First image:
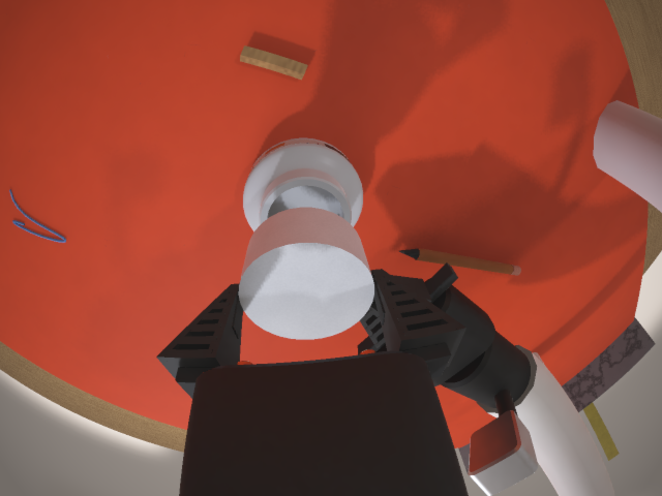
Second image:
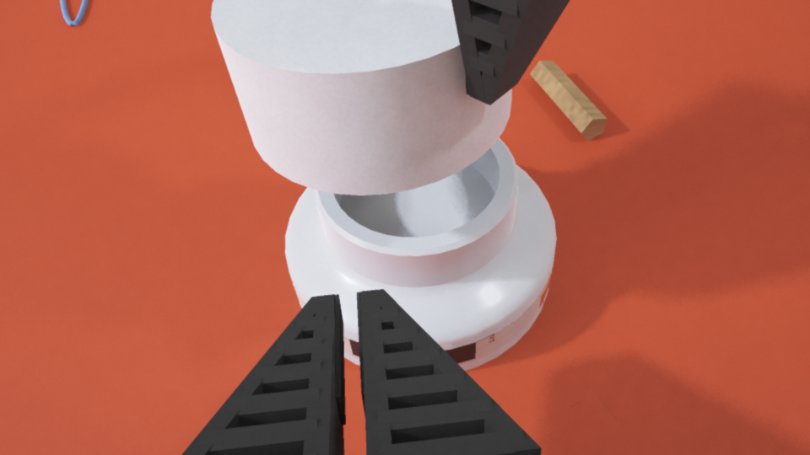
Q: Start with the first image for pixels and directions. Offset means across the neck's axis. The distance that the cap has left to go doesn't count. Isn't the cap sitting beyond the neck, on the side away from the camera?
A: Yes
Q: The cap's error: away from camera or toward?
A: Away from the camera.
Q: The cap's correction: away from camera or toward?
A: Toward the camera.
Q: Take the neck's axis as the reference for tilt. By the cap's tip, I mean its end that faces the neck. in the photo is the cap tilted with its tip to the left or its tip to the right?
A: right
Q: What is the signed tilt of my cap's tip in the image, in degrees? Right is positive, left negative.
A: 2°
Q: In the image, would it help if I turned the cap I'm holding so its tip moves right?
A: No
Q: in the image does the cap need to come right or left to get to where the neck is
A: right
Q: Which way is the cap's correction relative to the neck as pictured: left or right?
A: Right
